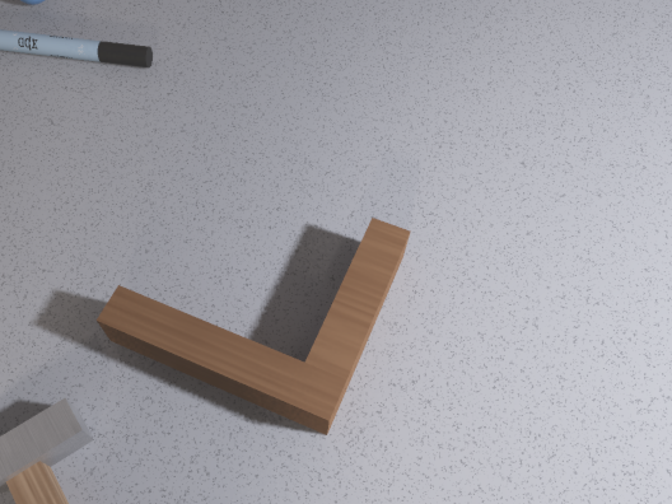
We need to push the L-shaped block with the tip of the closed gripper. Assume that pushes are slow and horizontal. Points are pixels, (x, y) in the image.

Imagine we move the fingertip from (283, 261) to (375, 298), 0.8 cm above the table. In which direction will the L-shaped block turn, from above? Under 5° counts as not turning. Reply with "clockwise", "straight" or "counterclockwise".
clockwise

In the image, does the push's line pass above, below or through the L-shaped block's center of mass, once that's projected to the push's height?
Above it
